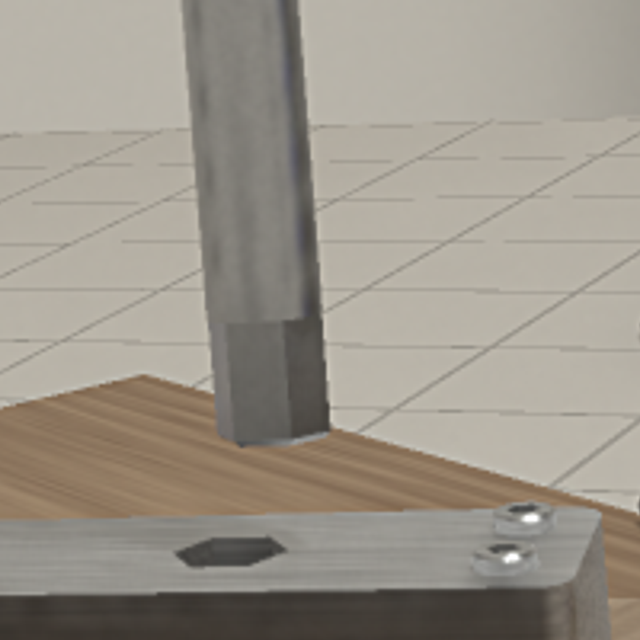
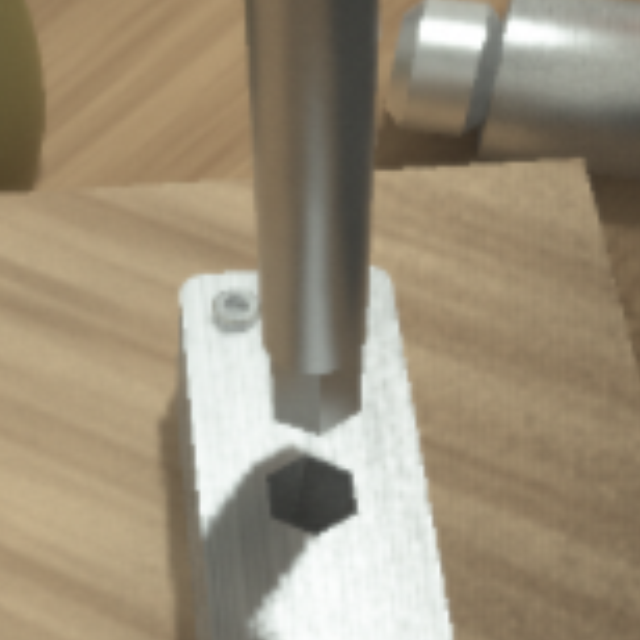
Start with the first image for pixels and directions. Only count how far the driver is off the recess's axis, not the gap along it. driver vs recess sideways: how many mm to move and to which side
4.3 mm, left
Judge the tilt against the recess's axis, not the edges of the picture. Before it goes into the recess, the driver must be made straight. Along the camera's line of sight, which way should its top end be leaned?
Toward the camera
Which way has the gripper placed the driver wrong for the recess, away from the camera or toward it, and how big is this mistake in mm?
Toward the camera, 0.8 mm.
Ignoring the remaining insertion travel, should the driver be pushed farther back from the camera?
Yes.
